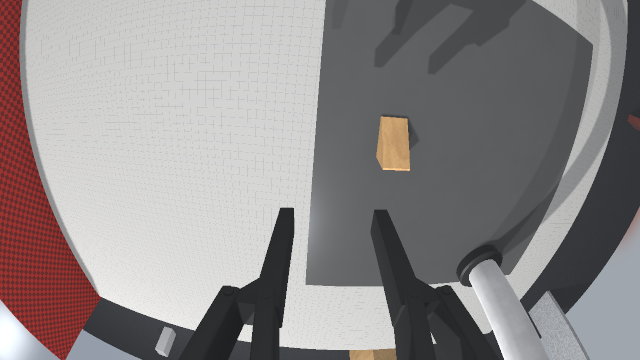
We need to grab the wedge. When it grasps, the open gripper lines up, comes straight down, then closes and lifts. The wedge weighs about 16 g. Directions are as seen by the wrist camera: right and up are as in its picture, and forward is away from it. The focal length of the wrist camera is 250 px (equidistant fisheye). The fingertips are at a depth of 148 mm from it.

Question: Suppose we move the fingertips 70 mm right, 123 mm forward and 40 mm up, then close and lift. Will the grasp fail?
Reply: No

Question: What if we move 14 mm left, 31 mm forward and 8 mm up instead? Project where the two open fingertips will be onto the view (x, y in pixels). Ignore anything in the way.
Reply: [280, 202] and [345, 203]

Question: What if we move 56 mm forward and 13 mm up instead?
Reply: [301, 192] and [358, 194]

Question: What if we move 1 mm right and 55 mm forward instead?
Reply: [302, 209] and [360, 210]

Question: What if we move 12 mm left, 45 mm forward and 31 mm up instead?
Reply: [284, 171] and [345, 172]

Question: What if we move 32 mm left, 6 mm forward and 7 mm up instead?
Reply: [245, 206] and [319, 209]

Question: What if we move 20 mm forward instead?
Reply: [297, 215] and [366, 216]

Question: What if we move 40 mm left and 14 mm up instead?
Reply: [231, 196] and [306, 199]

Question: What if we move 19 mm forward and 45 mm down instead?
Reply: [298, 277] and [364, 278]
